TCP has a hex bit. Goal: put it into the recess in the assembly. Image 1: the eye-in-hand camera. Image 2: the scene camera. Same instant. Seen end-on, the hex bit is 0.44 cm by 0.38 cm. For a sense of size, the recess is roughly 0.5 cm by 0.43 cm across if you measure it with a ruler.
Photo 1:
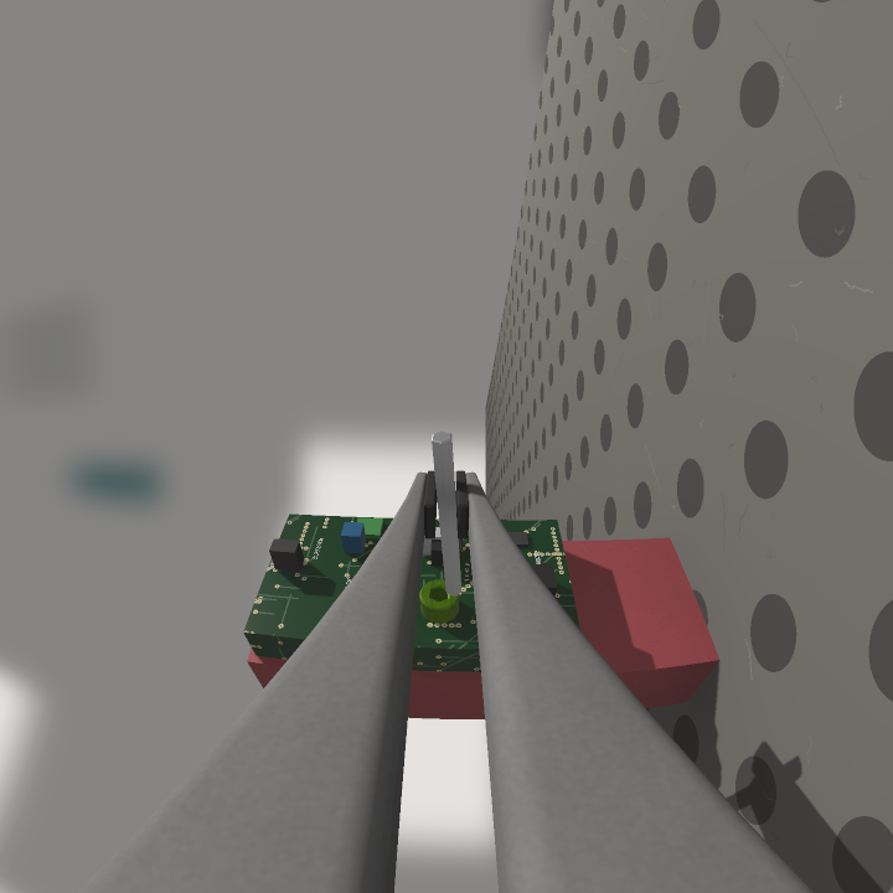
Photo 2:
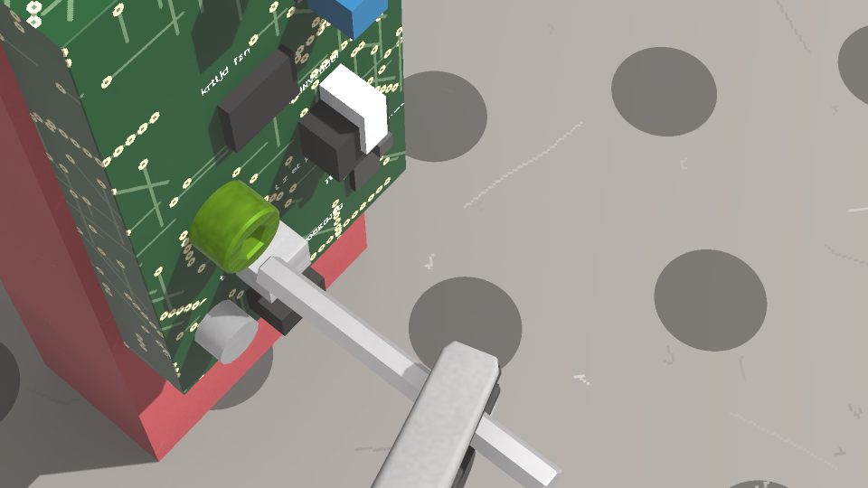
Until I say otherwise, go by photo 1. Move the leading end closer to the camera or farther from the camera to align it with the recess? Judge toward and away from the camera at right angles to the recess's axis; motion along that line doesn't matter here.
Farther

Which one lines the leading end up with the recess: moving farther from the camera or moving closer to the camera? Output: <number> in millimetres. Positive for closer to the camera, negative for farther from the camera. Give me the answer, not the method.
-0.6

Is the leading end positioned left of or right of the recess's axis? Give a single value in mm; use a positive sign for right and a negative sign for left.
3.7

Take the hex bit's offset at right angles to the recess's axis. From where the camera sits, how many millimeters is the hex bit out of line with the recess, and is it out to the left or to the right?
3.7 mm, to the right

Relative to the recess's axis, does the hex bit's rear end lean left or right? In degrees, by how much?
4 degrees left

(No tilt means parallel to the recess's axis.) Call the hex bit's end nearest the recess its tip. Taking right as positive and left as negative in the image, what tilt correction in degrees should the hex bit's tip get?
-4°

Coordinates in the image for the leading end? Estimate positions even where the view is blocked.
(454, 590)

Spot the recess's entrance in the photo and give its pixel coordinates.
(439, 593)

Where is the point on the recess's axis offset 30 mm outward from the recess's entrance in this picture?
(438, 504)

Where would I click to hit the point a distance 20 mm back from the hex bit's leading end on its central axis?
(449, 533)

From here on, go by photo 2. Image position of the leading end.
(266, 268)

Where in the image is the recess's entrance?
(254, 242)

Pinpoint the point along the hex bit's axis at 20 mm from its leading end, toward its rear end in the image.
(386, 359)

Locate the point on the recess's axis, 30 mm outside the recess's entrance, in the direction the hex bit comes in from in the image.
(440, 388)

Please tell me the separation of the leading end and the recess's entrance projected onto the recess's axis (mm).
2.1

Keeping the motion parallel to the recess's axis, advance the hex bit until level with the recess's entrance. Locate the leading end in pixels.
(254, 258)

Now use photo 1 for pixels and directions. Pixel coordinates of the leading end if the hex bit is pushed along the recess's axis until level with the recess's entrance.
(453, 595)
